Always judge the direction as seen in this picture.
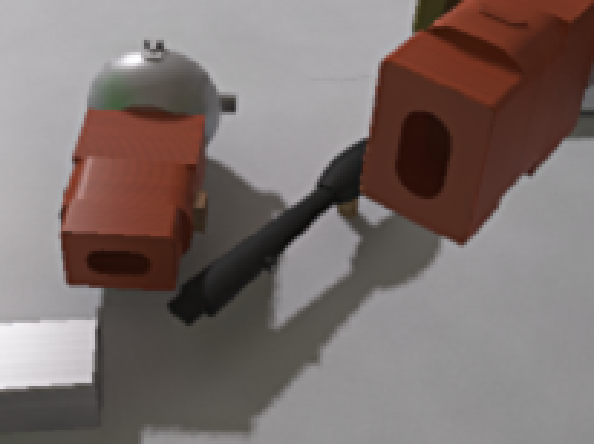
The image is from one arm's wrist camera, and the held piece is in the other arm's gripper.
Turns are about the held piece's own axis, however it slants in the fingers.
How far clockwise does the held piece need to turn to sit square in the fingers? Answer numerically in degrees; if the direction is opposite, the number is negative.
1
